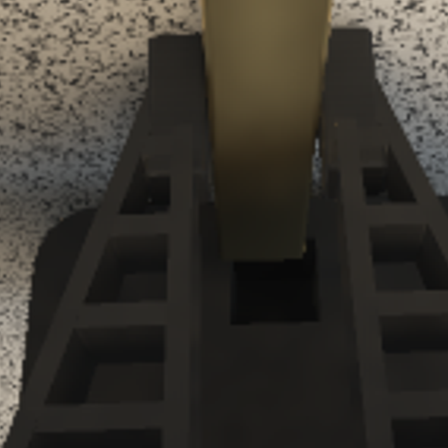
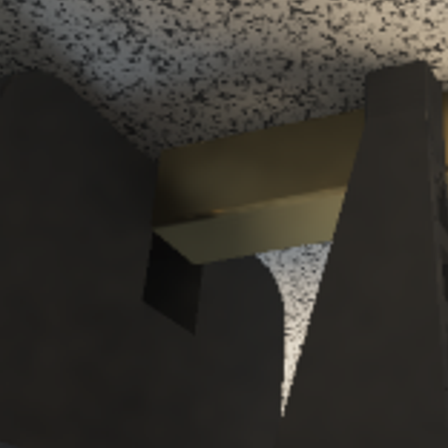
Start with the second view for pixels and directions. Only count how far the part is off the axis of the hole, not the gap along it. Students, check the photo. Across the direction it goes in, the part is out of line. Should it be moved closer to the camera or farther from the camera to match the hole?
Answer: Closer

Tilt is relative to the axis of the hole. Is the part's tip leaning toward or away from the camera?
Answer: It's leaning toward the camera.

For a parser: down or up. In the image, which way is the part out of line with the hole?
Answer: up

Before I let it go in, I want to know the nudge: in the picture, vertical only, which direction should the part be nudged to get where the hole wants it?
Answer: Down

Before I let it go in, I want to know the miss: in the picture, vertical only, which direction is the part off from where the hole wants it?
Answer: Up
